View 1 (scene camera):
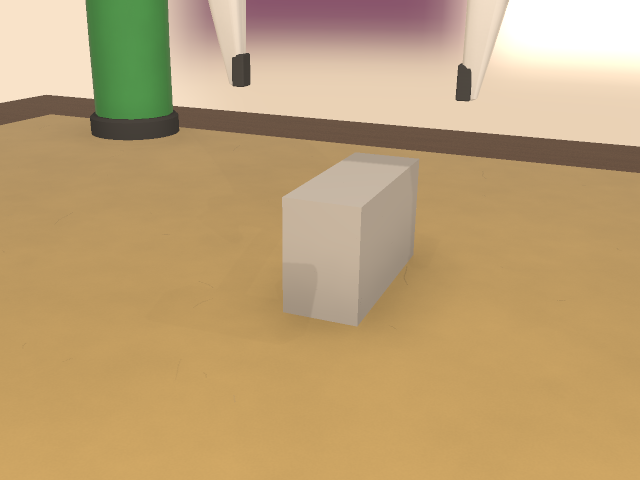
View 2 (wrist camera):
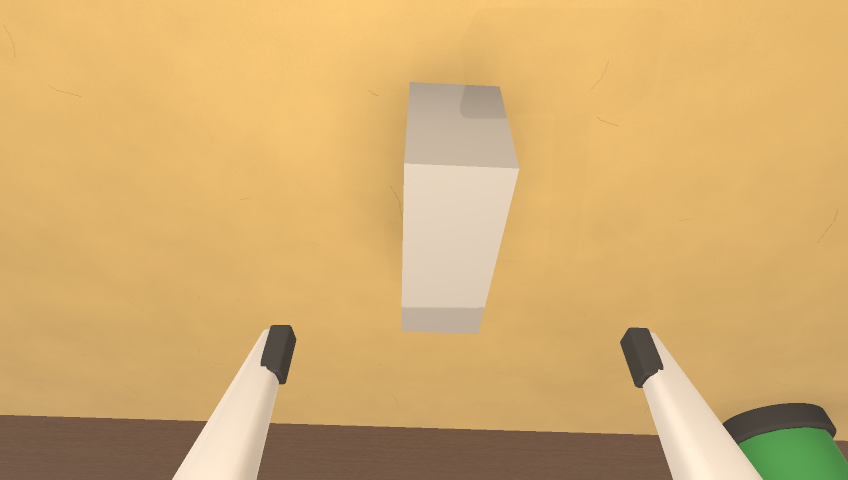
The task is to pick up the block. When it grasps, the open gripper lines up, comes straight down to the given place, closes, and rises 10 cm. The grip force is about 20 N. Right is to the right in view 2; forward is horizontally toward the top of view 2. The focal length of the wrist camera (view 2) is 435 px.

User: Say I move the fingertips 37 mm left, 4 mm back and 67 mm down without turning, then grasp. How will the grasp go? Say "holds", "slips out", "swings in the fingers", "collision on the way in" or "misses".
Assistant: collision on the way in

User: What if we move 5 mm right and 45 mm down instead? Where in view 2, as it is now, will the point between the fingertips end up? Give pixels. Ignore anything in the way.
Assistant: [466, 229]

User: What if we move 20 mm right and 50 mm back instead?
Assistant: [502, 404]

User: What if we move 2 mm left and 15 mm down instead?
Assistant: [449, 293]

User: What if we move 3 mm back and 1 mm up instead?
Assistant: [458, 341]
